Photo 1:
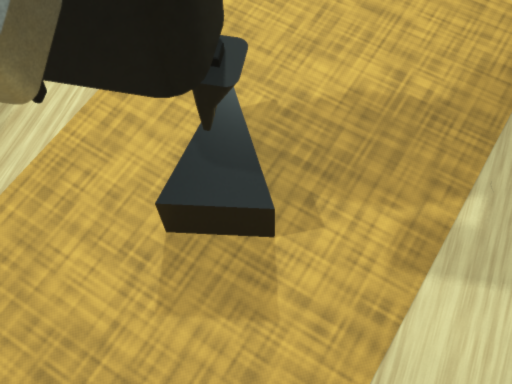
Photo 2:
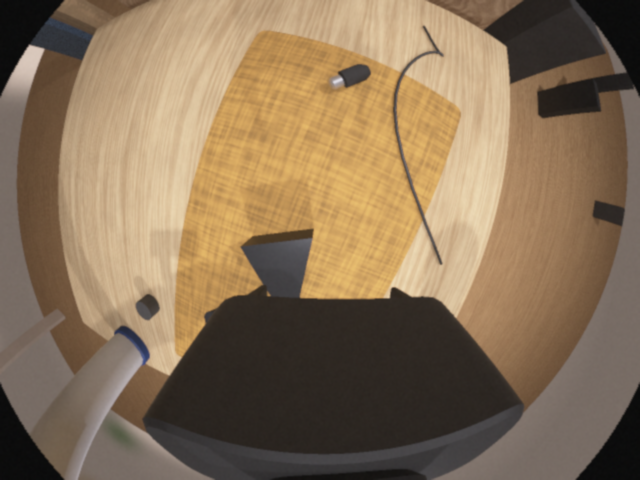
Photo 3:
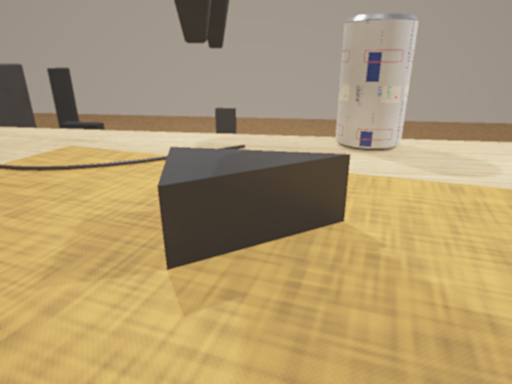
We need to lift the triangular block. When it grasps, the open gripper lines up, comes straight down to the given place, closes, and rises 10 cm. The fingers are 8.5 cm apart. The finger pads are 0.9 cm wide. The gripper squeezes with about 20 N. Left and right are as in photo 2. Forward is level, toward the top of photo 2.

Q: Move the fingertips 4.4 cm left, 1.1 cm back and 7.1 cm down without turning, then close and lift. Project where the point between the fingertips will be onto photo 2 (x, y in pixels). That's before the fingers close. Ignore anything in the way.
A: (282, 266)

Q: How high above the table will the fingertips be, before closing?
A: 2.2 cm

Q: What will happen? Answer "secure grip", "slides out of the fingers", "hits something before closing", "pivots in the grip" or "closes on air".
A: secure grip
